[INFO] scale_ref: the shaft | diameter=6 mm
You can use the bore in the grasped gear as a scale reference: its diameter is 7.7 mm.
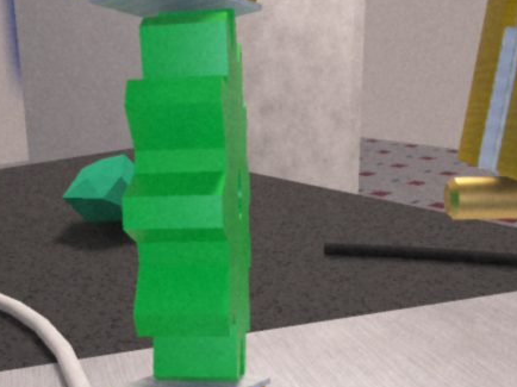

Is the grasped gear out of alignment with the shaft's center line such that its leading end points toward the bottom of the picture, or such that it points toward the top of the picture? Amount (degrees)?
0°
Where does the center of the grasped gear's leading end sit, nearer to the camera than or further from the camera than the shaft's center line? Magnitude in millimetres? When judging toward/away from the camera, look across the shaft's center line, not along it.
0.3 mm further
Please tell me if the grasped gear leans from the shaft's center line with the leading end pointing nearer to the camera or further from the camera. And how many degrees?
0°
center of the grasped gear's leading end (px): (239, 194)
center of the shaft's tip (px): (447, 198)
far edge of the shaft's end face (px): (443, 198)
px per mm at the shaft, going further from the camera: 1.8
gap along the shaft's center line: 29.3 mm
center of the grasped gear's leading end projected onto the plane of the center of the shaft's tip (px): (446, 189)
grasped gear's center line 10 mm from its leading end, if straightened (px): (173, 195)
